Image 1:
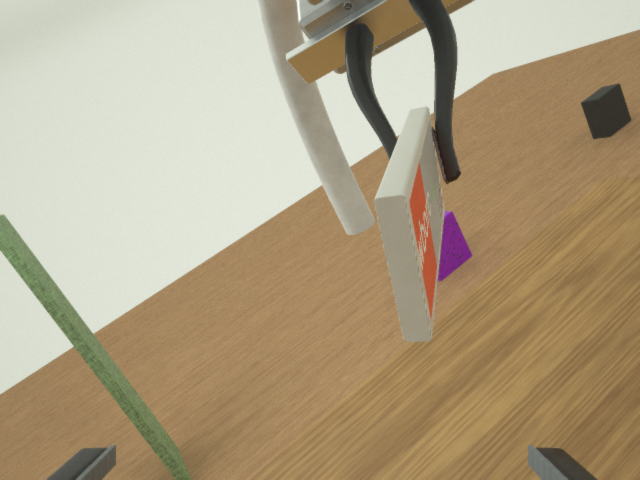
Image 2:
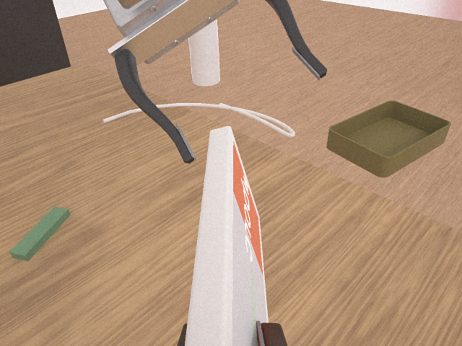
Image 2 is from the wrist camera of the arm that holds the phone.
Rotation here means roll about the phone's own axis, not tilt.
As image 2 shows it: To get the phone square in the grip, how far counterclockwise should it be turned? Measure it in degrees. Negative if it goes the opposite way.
-16

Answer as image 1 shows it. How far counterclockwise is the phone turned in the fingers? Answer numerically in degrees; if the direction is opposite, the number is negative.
-16

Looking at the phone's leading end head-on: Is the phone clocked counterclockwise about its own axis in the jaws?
no

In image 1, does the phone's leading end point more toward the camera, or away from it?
toward
